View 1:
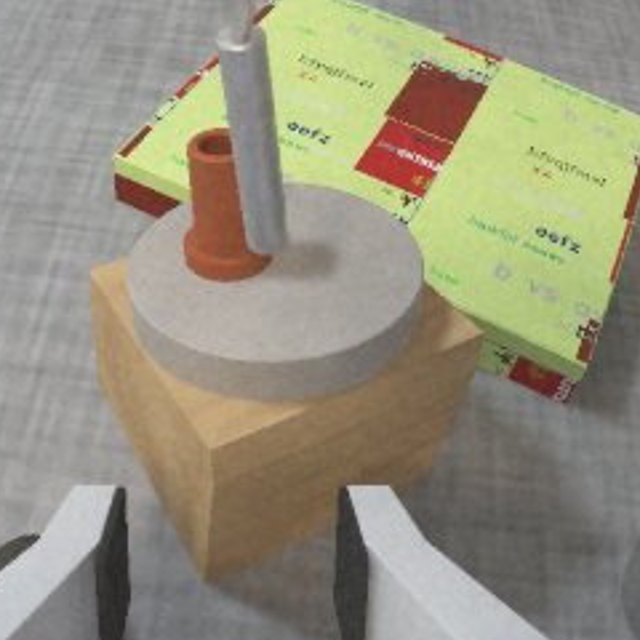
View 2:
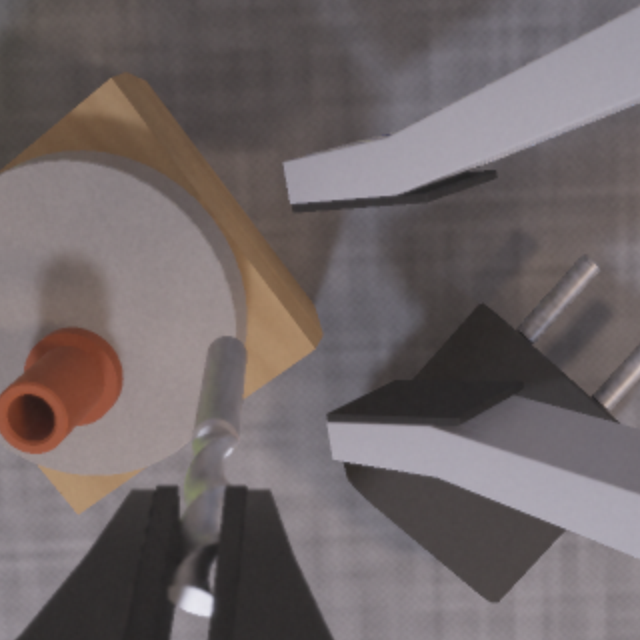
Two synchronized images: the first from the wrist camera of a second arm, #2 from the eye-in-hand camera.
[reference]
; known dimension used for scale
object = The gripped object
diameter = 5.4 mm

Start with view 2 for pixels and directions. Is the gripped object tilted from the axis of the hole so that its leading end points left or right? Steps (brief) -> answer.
Leading end at (227, 353)
50 mm back along its center line: (205, 510)
If it were straight, that would be at (123, 490)
The difference has a component of 79.6 px right
At about 9.38 px/mm, that's 79.6 / 9.38 = 8.5 mm
Its tail end leans asin(8.5 / 50) = 10° that way, so its leading end points left
=> Left
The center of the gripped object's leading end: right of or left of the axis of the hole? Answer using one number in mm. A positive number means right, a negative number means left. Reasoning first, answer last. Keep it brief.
Leading end at (227, 353), hole at (30, 418)
Gap along the axis ≈ 2.5 mm
Pushed straight in, it lands at (231, 348)
Its miss has a component of 205.2 px right
Scale that way ≈ 6.96 px/mm
Offset = 205.2 / 6.96 = 29.5 mm
=> 29.5
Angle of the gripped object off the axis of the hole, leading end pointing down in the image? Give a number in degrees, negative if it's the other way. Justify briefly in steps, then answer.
Leading end at (227, 353)
50 mm back along its center line: (205, 510)
If it were straight, that would be at (123, 490)
The difference has a component of 17.7 px down in the image
At about 8.92 px/mm, that's 17.7 / 8.92 = 2.0 mm
Its tail end leans asin(2.0 / 50) = 2° that way, so its leading end points up in the image
=> -2
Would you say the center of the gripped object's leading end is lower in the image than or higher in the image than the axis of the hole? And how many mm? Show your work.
Leading end at (227, 353), hole at (30, 418)
Gap along the axis ≈ 2.5 mm
Pushed straight in, it lands at (231, 348)
Its miss has a component of 81.6 px up in the image
Scale that way ≈ 6.87 px/mm
Offset = 81.6 / 6.87 = 11.9 mm
=> Higher, 11.9 mm
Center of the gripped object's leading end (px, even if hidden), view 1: (268, 242)
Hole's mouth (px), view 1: (221, 142)
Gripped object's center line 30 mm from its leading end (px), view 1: (241, 42)
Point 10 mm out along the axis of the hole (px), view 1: (217, 85)
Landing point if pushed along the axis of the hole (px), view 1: (269, 258)
